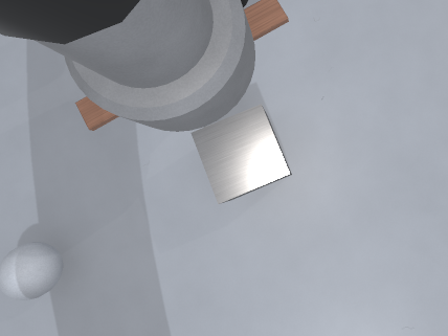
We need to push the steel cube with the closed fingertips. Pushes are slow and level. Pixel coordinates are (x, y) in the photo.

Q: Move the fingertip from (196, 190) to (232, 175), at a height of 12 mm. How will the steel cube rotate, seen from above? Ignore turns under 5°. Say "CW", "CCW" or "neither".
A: CCW
